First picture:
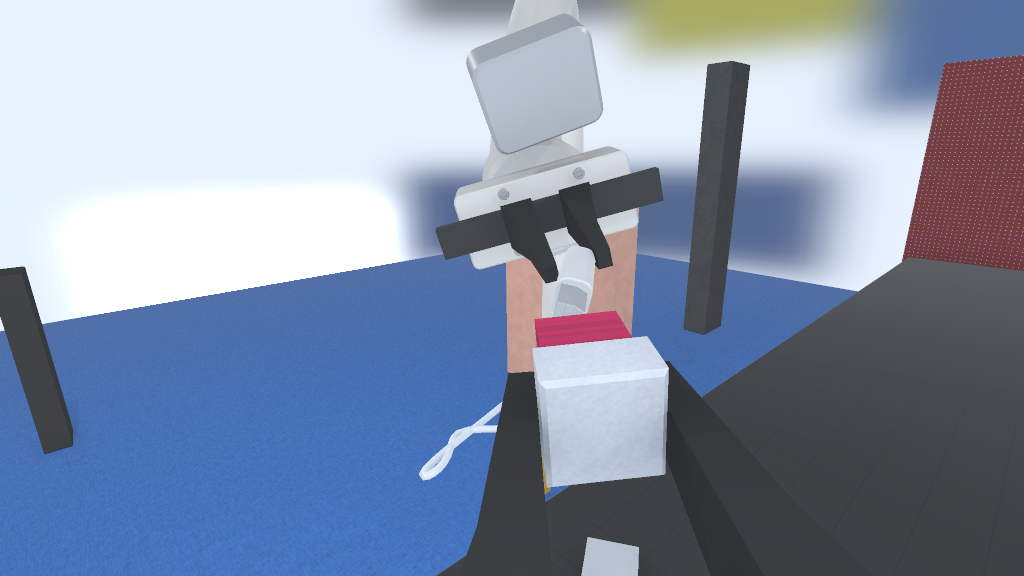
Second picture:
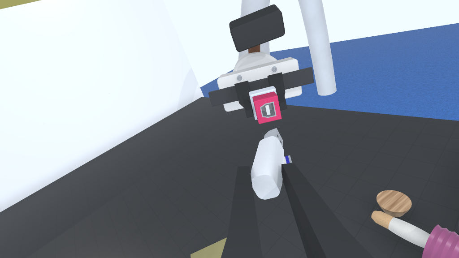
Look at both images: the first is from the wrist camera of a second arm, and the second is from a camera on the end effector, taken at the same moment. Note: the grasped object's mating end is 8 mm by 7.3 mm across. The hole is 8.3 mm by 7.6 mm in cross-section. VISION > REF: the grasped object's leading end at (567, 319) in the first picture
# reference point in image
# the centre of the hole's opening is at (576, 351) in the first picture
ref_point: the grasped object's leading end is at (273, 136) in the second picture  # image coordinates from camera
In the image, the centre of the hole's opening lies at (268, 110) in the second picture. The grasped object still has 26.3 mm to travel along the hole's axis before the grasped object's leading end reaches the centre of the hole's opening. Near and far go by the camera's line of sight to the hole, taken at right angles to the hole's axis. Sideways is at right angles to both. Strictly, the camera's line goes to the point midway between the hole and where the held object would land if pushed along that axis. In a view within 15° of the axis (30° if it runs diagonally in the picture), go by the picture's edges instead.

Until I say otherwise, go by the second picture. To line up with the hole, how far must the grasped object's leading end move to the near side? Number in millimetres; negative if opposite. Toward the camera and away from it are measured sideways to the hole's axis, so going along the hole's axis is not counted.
5
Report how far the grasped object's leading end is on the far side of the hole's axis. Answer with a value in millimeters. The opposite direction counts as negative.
5
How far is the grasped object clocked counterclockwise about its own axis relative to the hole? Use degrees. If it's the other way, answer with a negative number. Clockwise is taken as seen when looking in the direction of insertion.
15.0
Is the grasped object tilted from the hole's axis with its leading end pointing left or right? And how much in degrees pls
Right, 13.4°
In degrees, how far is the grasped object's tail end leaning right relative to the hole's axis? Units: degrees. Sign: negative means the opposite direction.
-13.4
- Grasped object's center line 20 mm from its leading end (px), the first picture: (573, 287)
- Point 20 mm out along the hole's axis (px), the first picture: (561, 308)
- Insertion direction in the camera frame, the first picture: [0.05, 0.36, -0.93]
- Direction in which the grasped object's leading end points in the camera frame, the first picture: [-0.19, 0.39, -0.90]
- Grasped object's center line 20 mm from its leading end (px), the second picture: (270, 156)
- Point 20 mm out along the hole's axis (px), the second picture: (273, 121)
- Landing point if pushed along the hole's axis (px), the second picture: (266, 120)
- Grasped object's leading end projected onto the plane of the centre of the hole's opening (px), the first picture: (589, 377)
